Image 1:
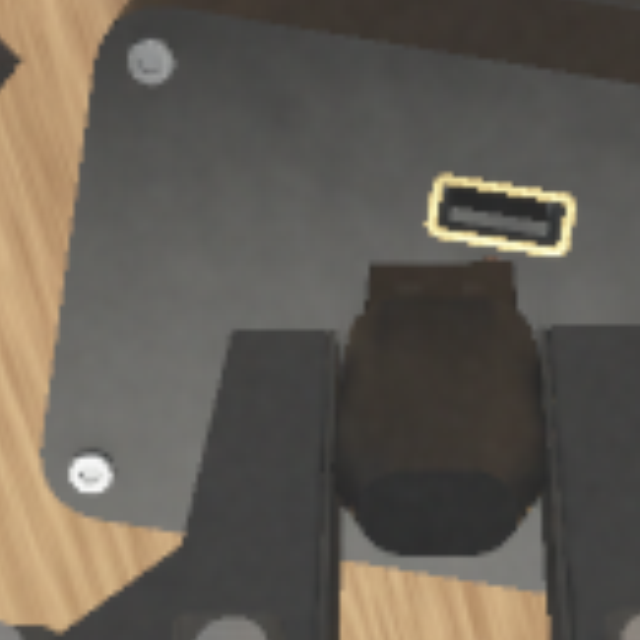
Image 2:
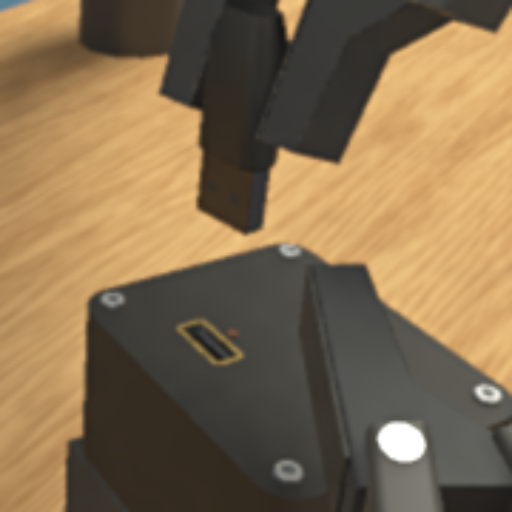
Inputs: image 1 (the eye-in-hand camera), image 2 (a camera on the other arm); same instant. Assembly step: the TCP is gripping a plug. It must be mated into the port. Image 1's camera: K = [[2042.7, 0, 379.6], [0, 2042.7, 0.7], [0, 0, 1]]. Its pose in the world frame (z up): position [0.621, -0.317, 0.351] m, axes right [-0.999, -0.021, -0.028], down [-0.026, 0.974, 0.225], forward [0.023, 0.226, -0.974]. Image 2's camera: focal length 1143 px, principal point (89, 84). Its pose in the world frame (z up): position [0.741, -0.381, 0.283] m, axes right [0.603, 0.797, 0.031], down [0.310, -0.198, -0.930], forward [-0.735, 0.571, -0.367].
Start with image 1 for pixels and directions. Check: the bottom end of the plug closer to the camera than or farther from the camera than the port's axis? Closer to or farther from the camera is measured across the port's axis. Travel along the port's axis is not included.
closer

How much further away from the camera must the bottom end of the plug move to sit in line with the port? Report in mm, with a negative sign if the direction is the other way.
4

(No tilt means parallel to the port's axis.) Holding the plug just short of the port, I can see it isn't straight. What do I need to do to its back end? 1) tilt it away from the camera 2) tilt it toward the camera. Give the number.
2

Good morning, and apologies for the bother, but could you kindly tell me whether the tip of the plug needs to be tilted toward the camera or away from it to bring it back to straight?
Away

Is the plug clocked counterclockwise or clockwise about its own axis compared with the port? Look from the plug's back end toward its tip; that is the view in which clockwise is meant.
counterclockwise

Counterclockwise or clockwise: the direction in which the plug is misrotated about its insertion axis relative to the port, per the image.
counterclockwise
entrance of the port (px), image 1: (500, 215)
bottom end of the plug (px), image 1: (441, 286)
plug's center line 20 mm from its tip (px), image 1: (440, 393)
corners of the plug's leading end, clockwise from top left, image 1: (369, 262), (514, 260), (514, 310), (370, 312)
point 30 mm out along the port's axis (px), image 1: (511, 333)
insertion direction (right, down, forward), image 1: [0.03, -0.22, 0.97]
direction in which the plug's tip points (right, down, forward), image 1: [0.04, -0.26, 0.97]
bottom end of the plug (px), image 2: (228, 219)
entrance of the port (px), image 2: (209, 341)
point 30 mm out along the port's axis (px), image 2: (221, 197)
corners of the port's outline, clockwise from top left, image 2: (180, 328), (201, 322), (239, 356), (217, 362)
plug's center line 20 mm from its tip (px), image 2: (241, 110)
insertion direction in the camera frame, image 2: [-0.03, 0.93, 0.37]
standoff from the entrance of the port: 29 mm
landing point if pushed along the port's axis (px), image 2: (216, 364)
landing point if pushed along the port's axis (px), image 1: (441, 177)

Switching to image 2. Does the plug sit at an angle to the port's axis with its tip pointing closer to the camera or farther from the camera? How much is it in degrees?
1° closer
